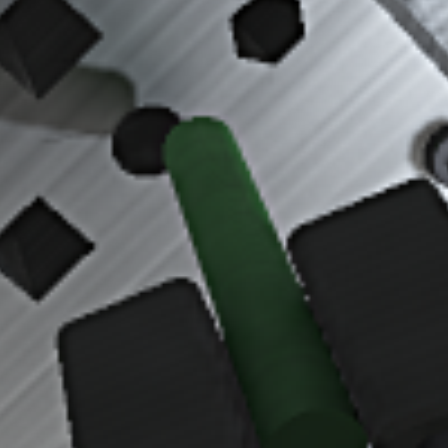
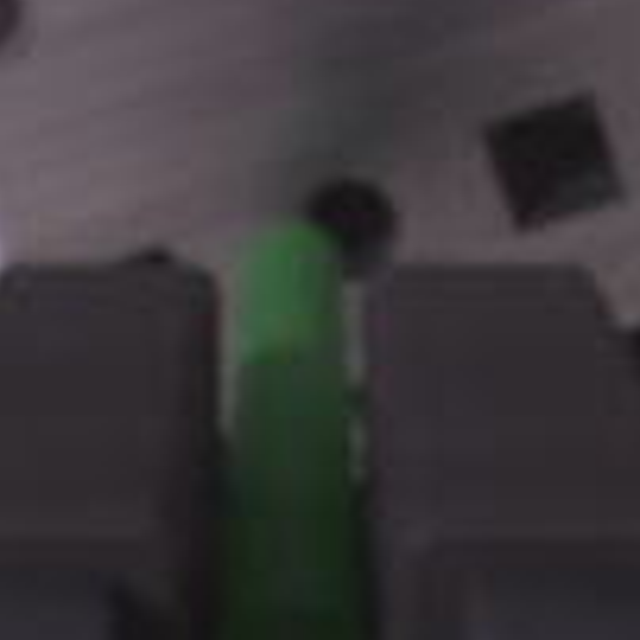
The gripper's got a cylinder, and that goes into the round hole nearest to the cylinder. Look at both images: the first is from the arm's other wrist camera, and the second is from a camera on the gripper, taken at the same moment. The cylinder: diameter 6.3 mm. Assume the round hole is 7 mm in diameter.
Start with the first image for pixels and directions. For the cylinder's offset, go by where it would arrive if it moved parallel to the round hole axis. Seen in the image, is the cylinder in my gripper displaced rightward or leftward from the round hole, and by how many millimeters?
Rightward, 3 mm
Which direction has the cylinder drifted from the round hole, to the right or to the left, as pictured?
It has drifted to the right.
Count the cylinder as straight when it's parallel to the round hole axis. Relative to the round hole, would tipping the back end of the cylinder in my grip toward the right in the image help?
Yes
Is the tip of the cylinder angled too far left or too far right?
Too far right
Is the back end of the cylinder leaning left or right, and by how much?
Left, 4.8°
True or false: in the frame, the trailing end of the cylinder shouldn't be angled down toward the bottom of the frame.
True
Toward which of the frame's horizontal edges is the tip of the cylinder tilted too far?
Toward the top edge
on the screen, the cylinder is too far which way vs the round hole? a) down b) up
b
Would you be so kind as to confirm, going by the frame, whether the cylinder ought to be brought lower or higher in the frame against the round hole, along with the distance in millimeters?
Lower, 2 mm
